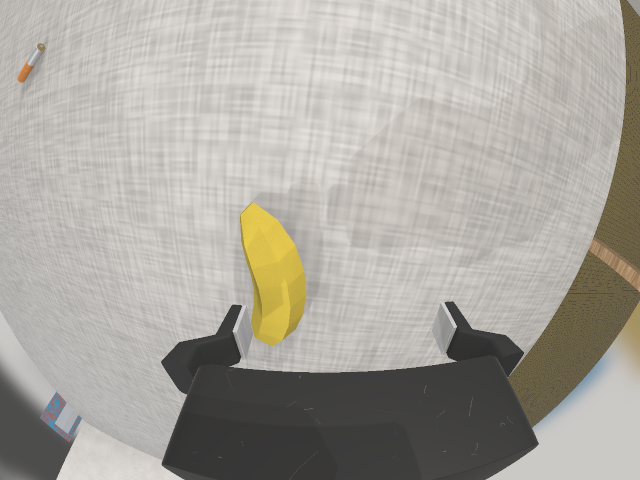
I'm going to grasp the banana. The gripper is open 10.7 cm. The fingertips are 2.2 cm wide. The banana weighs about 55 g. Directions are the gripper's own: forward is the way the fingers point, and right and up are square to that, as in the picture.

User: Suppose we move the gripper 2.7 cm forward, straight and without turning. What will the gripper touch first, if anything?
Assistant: The banana
